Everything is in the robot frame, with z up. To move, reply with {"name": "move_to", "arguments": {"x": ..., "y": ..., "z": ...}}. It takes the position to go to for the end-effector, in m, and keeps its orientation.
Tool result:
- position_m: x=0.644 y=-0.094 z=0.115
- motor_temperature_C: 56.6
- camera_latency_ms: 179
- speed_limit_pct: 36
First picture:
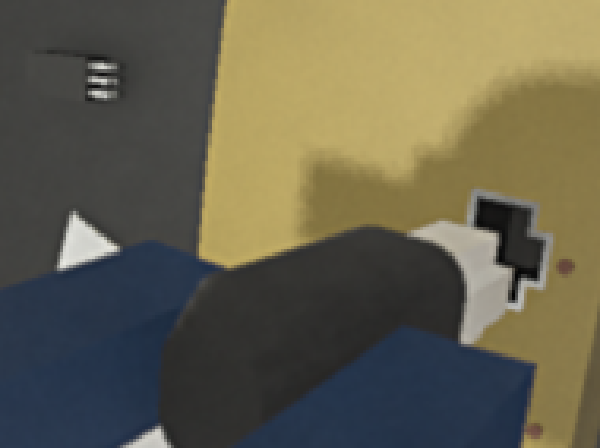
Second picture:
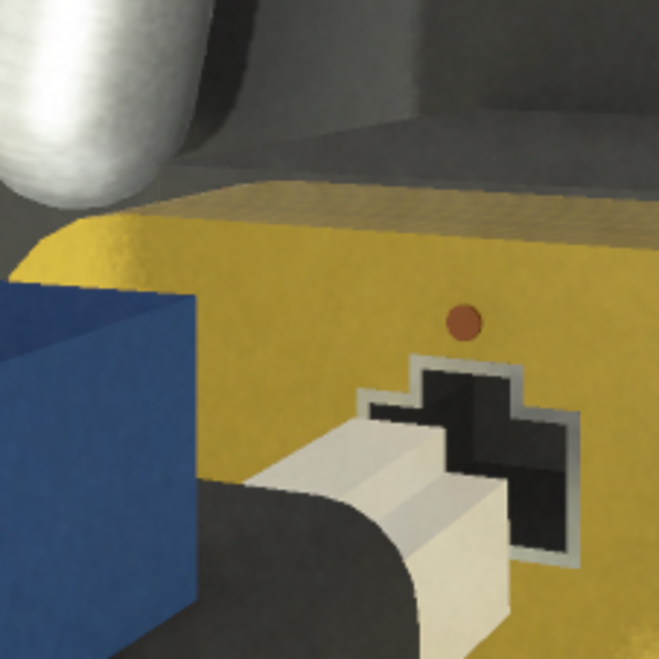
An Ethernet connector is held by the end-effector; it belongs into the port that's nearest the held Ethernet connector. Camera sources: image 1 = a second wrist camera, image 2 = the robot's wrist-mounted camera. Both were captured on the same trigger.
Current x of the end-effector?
0.644 m

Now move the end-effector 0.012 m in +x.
{"name": "move_to", "arguments": {"x": 0.656, "y": -0.094, "z": 0.115}}

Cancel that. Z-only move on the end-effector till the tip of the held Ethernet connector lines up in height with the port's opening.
{"name": "move_to", "arguments": {"x": 0.644, "y": -0.094, "z": 0.105}}
